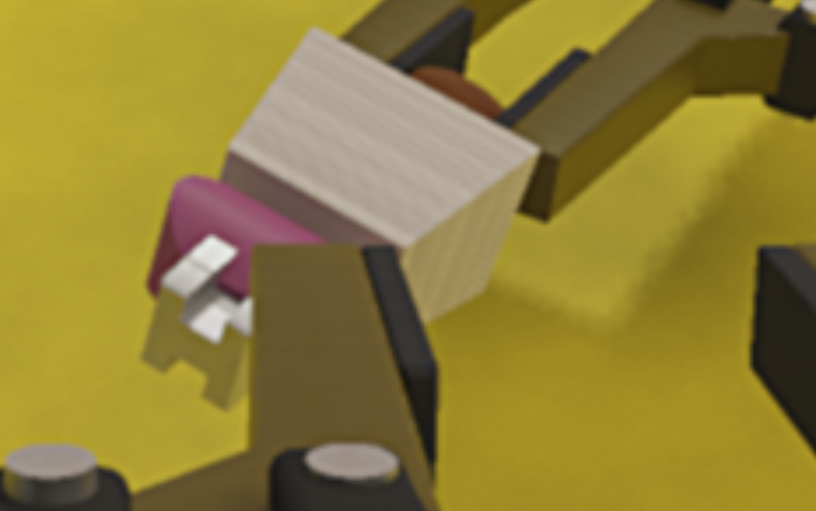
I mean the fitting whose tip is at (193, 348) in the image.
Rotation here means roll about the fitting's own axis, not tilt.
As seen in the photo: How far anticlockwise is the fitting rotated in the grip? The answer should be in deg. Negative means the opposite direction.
-10
